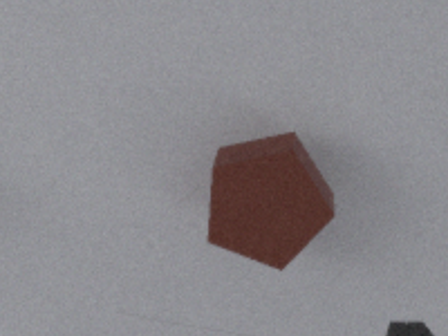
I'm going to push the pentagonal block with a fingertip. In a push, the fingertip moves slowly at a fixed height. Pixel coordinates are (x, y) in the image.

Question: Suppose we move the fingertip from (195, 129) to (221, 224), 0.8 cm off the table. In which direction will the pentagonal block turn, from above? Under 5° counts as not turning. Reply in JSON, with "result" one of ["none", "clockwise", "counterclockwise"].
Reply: {"result": "counterclockwise"}

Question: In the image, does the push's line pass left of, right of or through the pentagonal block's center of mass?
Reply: Left of it

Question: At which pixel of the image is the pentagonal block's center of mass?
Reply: (267, 198)

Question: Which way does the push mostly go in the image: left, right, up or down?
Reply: down
